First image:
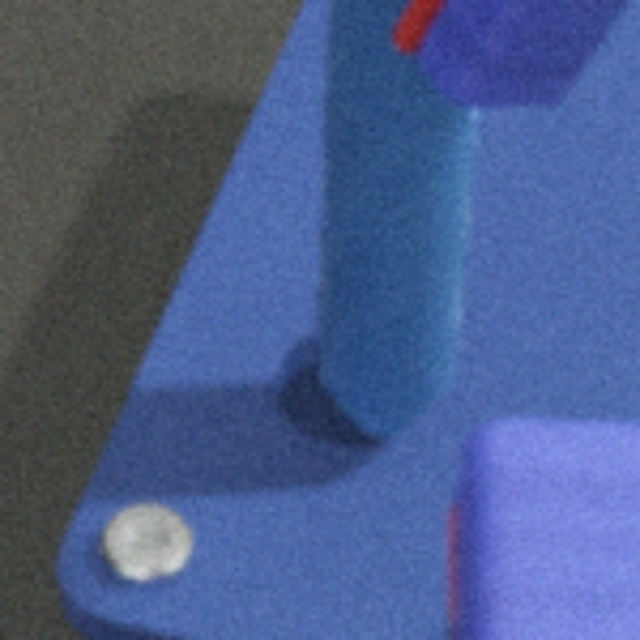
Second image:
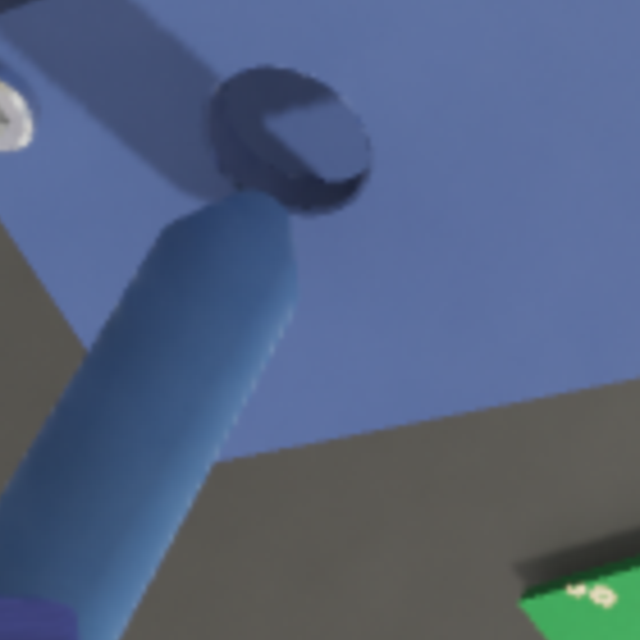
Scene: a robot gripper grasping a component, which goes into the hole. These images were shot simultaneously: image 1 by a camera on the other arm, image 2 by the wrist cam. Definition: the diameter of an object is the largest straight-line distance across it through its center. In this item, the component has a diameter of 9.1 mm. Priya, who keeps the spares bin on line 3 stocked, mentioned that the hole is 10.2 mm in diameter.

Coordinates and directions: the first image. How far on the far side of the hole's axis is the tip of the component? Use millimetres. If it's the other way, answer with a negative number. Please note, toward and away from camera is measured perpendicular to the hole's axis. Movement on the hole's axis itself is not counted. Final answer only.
-4.0
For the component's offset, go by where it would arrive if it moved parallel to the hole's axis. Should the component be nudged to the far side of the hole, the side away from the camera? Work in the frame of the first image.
Yes
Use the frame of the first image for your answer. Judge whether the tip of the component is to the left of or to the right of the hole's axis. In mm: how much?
Right, 2.2 mm
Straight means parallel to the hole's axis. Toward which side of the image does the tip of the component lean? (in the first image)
Left
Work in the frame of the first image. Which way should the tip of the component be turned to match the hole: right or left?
Right
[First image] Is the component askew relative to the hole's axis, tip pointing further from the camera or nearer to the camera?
Further
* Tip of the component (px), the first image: [383, 410]
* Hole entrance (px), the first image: [349, 381]
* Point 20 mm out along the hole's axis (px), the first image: [345, 183]
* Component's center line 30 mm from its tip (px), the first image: [401, 109]
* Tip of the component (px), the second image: [258, 217]
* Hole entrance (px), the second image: [285, 142]
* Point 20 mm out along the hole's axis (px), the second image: [152, 348]
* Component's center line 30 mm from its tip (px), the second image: [56, 569]
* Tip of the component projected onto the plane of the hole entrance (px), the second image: [270, 198]
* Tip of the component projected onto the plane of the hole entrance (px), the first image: [383, 429]
